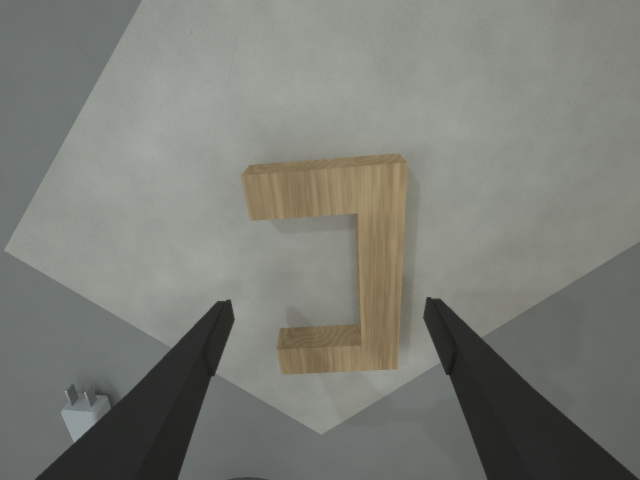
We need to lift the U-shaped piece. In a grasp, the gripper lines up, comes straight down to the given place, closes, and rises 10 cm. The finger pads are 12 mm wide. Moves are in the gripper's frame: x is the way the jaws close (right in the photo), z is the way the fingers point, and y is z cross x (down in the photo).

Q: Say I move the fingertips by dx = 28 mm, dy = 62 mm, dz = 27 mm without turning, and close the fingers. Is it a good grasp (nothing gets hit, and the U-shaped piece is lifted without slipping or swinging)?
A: No.

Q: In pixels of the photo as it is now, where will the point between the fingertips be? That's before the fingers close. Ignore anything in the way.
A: (372, 356)
